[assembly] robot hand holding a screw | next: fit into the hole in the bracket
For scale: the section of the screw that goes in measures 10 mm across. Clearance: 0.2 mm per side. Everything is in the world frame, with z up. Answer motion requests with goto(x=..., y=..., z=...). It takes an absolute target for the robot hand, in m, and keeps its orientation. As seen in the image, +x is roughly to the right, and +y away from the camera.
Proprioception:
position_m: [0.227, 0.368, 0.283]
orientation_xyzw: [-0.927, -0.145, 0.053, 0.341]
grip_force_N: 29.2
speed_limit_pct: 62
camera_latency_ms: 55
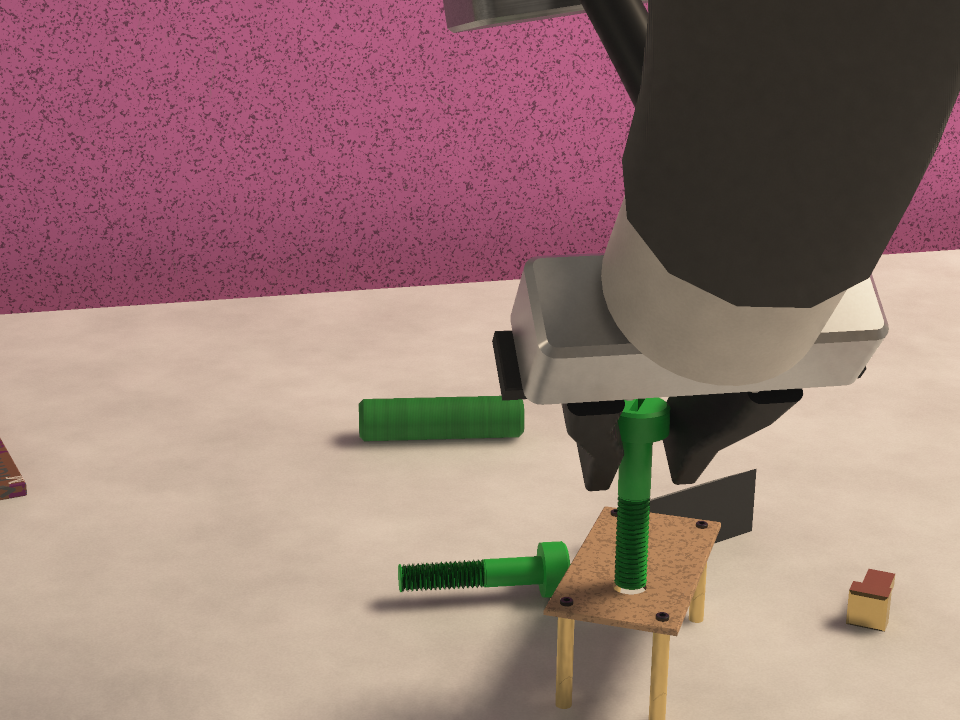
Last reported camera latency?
55 ms
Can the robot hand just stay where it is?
goto(x=0.227, y=0.368, z=0.283)
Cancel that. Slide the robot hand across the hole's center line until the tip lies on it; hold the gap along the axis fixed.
goto(x=0.227, y=0.368, z=0.283)
